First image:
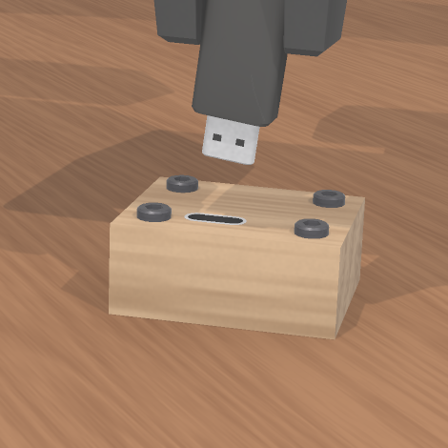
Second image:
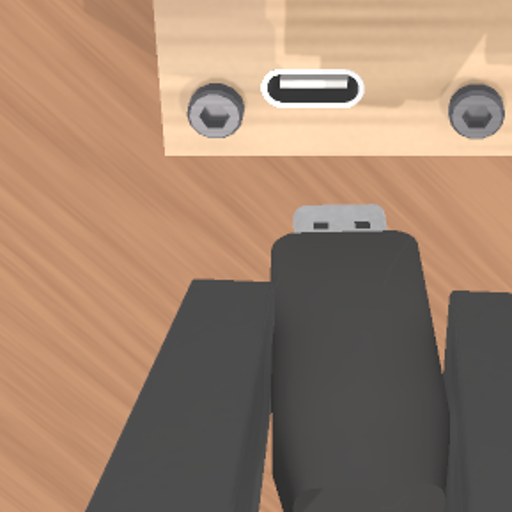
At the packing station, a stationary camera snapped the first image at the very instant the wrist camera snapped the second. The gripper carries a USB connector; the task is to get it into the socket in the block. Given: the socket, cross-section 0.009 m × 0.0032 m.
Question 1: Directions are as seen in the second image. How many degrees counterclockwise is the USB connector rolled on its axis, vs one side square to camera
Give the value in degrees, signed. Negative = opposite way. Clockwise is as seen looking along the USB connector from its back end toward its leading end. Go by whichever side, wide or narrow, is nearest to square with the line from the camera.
-7
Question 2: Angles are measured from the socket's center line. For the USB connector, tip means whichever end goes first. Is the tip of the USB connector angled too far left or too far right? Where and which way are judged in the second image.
Too far left
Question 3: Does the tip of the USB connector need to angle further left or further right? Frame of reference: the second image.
Further right
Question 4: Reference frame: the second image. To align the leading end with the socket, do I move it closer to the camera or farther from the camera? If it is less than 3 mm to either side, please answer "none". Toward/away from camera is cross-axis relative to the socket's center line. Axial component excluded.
closer
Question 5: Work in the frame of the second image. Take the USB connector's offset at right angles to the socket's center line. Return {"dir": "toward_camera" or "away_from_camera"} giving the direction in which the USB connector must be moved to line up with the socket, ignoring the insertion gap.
{"dir": "toward_camera"}
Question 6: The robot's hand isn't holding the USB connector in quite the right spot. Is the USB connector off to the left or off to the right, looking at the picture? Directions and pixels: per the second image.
It's off to the right.
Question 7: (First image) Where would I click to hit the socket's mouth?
[215, 218]
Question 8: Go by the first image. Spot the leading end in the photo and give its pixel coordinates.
[227, 158]
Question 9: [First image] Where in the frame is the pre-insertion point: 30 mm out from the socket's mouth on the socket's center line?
[222, 34]
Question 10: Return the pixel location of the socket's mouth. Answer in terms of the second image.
[312, 88]
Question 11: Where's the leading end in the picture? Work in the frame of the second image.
[339, 214]
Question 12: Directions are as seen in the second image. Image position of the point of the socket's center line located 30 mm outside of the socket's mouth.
[284, 289]
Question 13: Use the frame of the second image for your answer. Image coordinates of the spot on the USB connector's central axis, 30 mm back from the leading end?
[364, 480]
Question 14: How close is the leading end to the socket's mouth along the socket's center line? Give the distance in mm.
11.9 mm
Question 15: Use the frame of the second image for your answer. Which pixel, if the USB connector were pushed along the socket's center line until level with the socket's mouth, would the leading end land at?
[345, 142]
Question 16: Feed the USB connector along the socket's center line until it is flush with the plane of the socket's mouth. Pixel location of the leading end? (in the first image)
[224, 232]
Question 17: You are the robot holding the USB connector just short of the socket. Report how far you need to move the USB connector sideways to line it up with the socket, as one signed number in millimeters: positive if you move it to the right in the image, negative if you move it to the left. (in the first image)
-1.6 mm
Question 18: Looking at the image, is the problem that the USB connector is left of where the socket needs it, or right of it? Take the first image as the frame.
It's right of it.
